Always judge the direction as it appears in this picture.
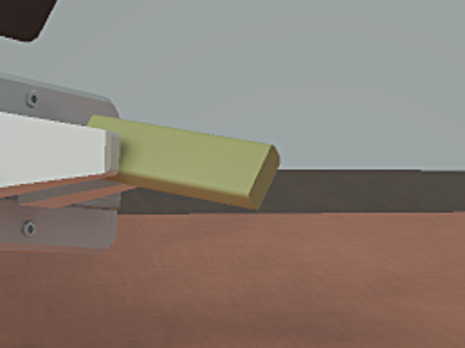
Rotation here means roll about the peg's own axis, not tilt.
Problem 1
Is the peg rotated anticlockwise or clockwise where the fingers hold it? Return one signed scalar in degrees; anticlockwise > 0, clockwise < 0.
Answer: -31
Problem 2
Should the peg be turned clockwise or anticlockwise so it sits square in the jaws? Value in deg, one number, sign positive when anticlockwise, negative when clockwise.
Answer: 31
